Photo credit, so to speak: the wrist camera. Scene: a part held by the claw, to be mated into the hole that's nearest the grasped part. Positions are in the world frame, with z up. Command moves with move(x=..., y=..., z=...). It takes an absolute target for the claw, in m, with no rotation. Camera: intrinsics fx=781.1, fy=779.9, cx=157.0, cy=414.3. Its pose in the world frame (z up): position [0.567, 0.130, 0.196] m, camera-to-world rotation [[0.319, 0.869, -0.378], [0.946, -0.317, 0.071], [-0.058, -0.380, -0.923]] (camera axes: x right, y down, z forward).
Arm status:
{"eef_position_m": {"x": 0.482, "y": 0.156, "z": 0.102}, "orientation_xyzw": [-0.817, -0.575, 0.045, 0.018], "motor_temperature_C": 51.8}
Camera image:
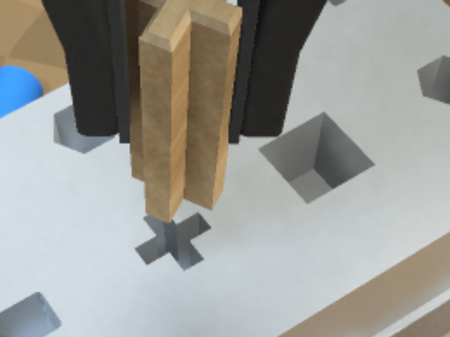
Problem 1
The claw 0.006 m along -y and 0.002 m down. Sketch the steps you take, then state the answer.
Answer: Now at {"x": 0.482, "y": 0.156, "z": 0.102}
Move by {"x": 0.000, "y": -0.006, "z": -0.002}
x: 0.482 + 0.000 = 0.482
y: 0.156 - 0.006 = 0.150
z: 0.102 - 0.002 = 0.100
=> move(x=0.482, y=0.150, z=0.100)

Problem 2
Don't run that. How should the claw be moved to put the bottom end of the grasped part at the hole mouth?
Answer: move(x=0.477, y=0.156, z=0.080)
